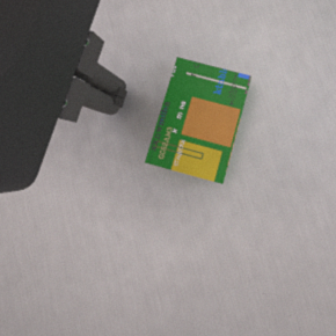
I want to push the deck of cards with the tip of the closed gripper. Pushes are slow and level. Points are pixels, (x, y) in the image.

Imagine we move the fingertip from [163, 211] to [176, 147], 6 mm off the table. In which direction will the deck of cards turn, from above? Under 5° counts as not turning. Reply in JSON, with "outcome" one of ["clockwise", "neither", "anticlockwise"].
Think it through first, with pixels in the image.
In the image, it goes mostly up.
The center of mass is at [200, 119].
The push's line passes left of the center of mass.
Pushing up, left of the center of mass, turns it clockwise.
Answer: {"outcome": "clockwise"}
